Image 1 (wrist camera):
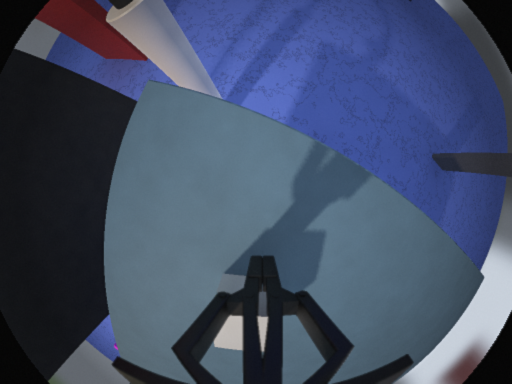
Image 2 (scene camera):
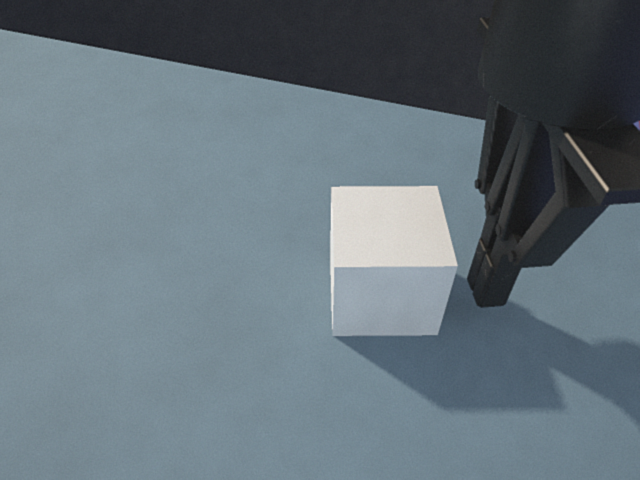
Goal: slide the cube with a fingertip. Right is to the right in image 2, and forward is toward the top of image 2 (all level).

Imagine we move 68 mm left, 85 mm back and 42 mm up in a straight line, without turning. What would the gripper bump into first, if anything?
The cube
